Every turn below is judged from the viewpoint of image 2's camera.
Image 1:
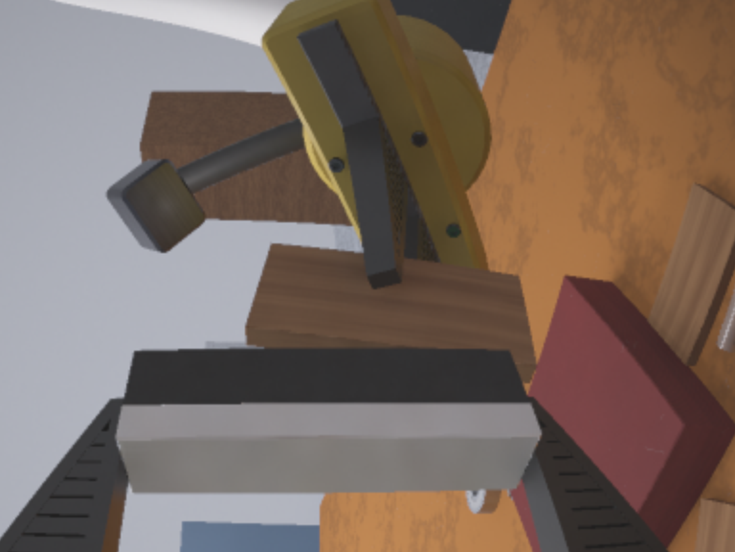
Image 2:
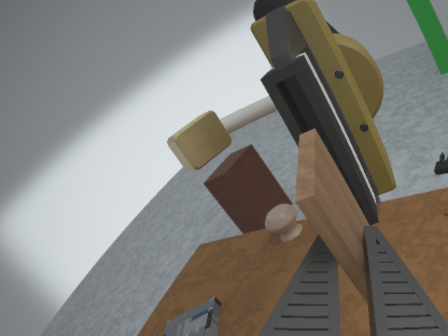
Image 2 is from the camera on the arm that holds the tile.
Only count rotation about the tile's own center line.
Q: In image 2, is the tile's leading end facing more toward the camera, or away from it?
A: Away
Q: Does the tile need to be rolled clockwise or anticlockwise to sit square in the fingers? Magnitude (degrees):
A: Clockwise, 27°
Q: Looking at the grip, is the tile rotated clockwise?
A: No
